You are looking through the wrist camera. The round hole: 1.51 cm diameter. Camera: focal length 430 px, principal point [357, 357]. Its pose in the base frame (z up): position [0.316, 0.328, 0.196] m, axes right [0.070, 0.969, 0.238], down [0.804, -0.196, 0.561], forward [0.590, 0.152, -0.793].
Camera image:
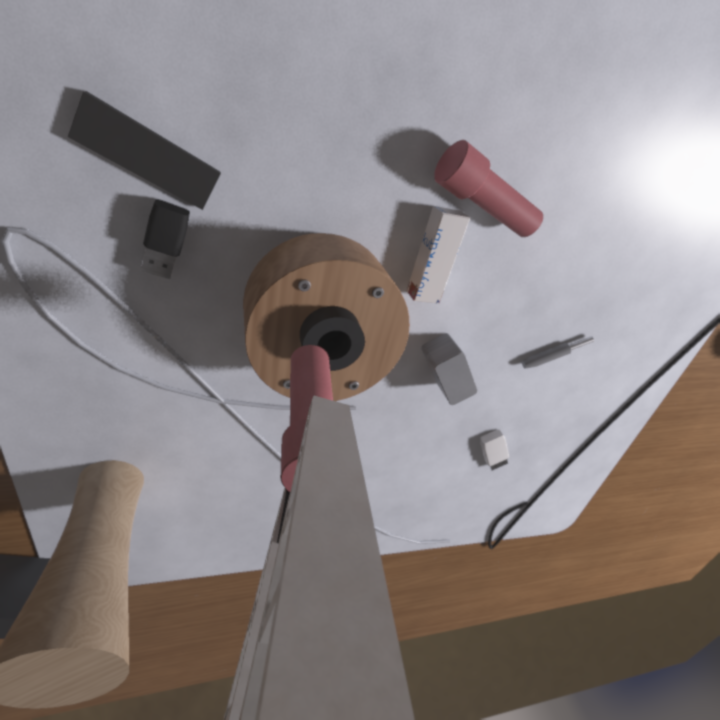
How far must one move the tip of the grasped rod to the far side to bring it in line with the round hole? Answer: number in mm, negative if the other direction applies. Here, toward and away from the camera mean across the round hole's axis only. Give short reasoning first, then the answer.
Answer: Tip at [309, 360], round hole at [334, 345]
Gap along the axis ≈ 15.0 mm
Pushed straight in, it lands at [304, 340]
Its miss has a component of 13.6 px to the near side
Scale that way ≈ 1.95 px/mm
Offset = 13.6 / 1.95 = 7.0 mm
Answer: +7.0

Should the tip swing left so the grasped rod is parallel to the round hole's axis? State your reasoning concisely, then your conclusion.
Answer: Tip at [309, 360]
20 mm back along its center line: [311, 394]
If it were straight, that would be at [318, 392]
The difference has a component of 7.0 px left
At about 2.84 px/mm, that's 7.0 / 2.84 = 2.5 mm
Its tail end leans asin(2.5 / 20) = 7° that way, so its tip points right
Answer: yes

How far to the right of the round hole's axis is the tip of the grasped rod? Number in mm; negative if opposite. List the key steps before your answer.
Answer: Tip at [309, 360], round hole at [334, 345]
Gap along the axis ≈ 15.0 mm
Pushed straight in, it lands at [304, 340]
Its miss has a component of 27.3 px left
Scale that way ≈ 2.36 px/mm
Offset = 27.3 / 2.36 = 11.6 mm
Answer: -11.6

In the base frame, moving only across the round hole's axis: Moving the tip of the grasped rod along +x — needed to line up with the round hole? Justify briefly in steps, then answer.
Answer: Move right ≈ 11.6 mm, along [-0.13, 0.99, 0.00]
Move to the far side ≈ 7.0 mm, along [0.99, 0.13, 0.00]
x: 11.6 × -0.13 + 7.0 × 0.99 = 5.4 mm
Answer: yes

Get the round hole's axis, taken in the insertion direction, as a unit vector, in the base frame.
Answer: [0.00, 0.00, -1.00]

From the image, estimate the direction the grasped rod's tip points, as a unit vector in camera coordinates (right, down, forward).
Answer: [-0.12, -0.59, 0.80]

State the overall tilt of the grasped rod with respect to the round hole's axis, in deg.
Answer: 7°
